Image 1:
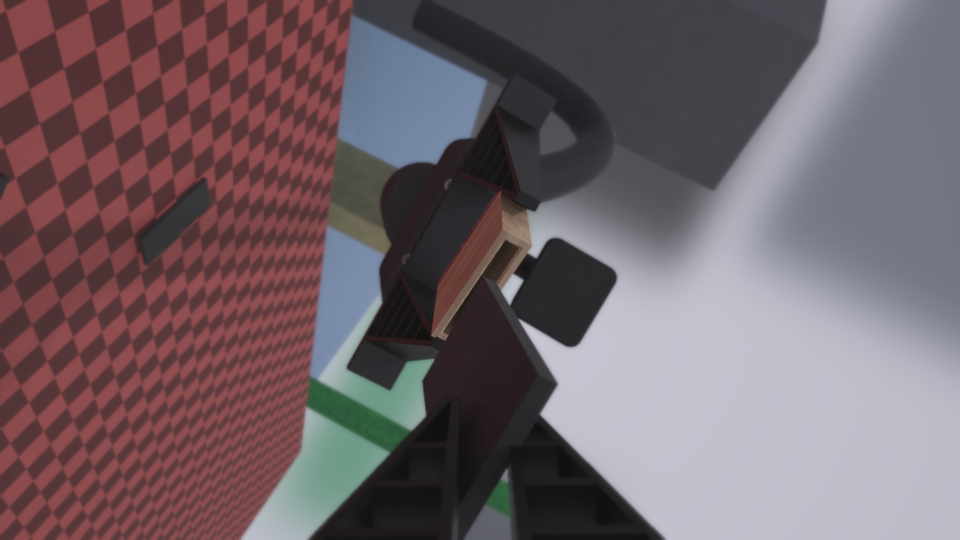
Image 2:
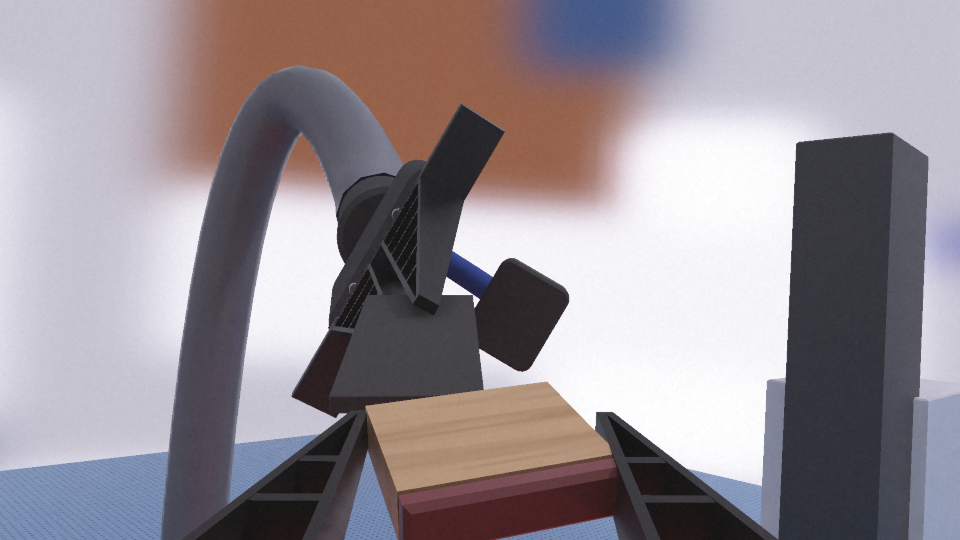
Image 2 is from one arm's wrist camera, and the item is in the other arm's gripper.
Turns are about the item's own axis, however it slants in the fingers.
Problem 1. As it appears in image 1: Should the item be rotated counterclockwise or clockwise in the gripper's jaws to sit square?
counterclockwise
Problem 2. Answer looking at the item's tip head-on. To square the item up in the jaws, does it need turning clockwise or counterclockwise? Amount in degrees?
clockwise, 31°
